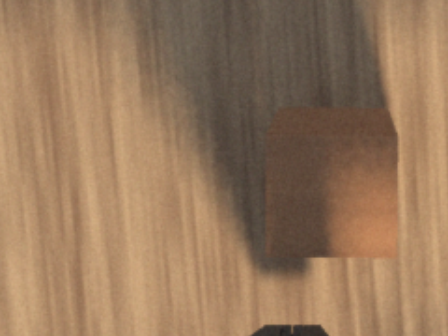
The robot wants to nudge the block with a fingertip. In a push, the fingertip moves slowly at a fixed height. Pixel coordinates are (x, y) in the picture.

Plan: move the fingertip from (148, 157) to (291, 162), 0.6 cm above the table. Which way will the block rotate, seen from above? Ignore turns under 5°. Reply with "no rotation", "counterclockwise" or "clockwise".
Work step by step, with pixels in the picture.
In the picture, it goes mostly right.
The center of mass is at (332, 176). Projected to the push's height, it's at (332, 166).
The push's line passes through the center of mass.
Pushing right, through the center of mass, slides it with almost no turn.
Answer: no rotation
